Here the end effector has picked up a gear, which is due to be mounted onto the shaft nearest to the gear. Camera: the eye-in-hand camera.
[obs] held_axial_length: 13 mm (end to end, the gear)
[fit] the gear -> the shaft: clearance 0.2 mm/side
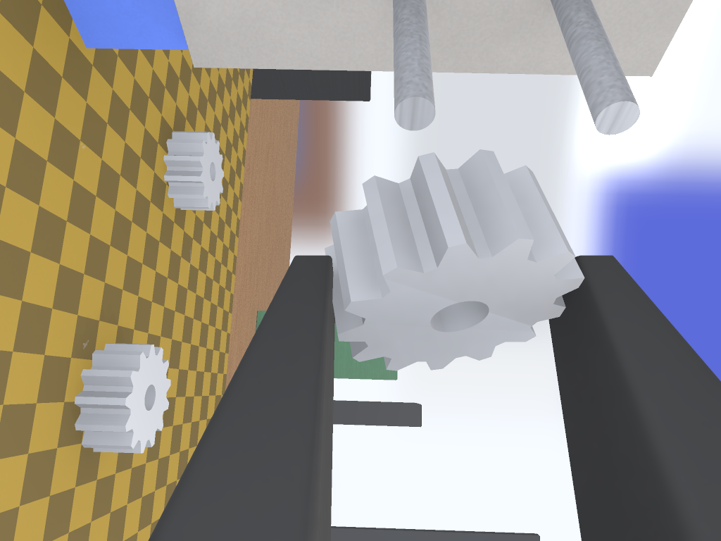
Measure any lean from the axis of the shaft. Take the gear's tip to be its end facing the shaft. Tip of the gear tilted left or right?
Left
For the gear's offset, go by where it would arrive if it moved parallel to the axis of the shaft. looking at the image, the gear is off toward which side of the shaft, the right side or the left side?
the right side
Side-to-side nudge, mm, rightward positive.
-1.8 mm
